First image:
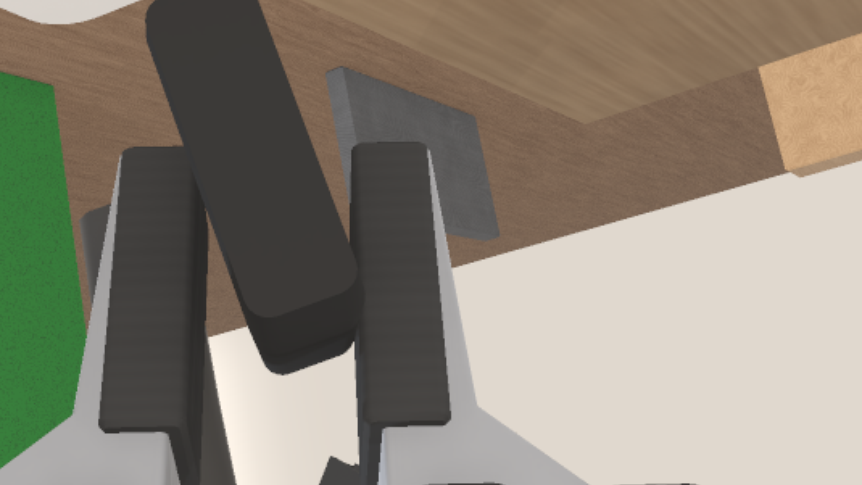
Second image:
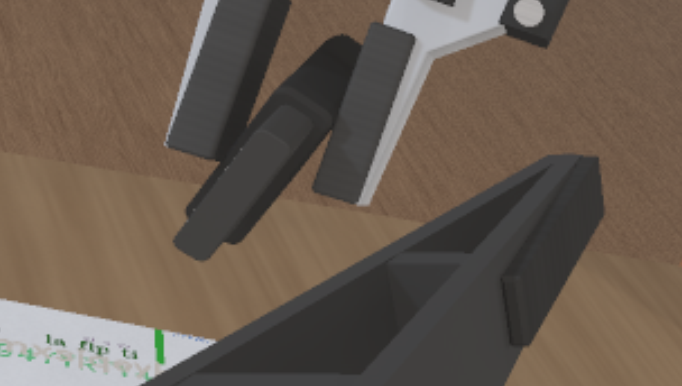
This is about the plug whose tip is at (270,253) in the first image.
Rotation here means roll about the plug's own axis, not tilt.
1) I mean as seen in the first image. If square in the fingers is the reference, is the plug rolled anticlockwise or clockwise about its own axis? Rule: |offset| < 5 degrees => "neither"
anticlockwise

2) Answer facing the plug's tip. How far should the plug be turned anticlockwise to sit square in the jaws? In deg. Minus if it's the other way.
+19

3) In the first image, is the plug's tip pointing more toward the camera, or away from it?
away
